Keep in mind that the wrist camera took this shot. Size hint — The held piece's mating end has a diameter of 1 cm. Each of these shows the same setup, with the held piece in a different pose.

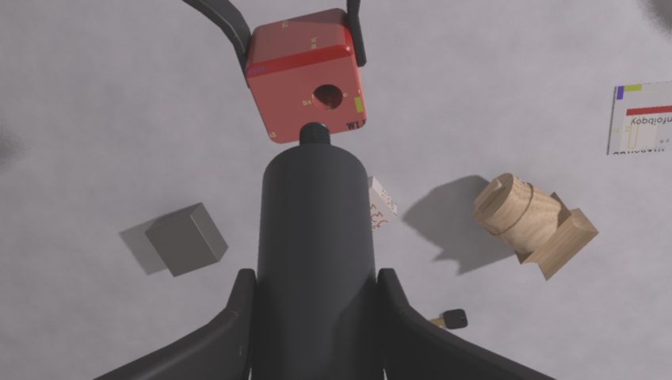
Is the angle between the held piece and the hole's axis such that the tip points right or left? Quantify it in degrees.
0.0°
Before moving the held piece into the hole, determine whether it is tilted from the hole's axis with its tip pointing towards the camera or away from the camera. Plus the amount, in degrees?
0.0°
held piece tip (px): (314, 133)
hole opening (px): (327, 97)

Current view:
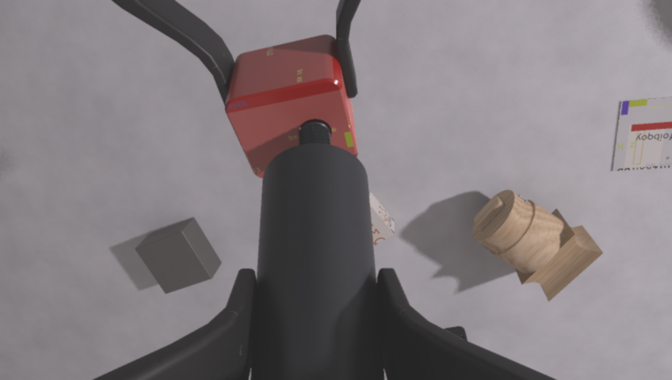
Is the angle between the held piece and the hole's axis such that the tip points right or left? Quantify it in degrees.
0.0°
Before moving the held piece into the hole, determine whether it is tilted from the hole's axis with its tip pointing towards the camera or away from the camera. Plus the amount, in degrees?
0.0°
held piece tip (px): (314, 133)
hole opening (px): (315, 132)

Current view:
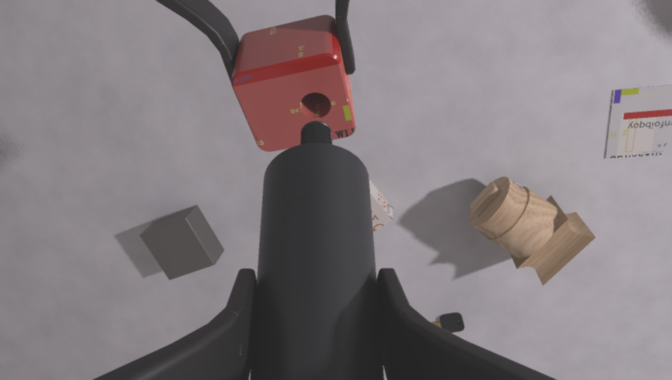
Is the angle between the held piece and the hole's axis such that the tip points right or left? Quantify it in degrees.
right, 0.3°
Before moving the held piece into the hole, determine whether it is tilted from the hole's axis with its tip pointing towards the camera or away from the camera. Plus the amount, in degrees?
towards, 0.2°
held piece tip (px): (316, 132)
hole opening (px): (315, 105)
